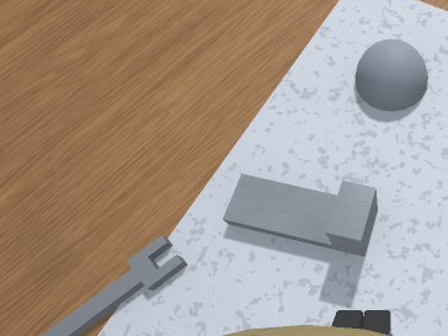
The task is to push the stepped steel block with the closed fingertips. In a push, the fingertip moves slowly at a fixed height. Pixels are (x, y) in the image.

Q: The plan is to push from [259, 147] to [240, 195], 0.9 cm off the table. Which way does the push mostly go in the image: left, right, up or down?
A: down

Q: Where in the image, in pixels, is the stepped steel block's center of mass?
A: [319, 215]

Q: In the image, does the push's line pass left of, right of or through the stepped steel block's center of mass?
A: Left of it

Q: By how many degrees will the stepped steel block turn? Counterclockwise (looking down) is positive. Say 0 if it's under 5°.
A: 16
